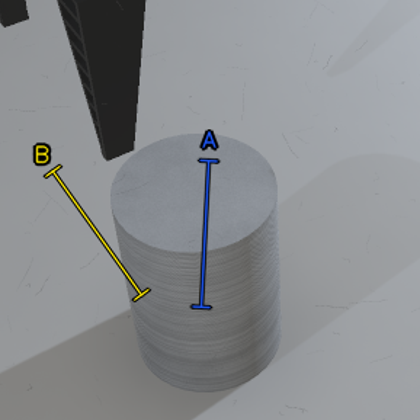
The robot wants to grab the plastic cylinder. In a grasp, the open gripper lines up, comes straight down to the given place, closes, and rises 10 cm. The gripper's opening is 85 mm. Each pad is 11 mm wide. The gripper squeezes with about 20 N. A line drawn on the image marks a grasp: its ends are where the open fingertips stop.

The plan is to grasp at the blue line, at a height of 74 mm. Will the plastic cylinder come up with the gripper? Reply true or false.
true
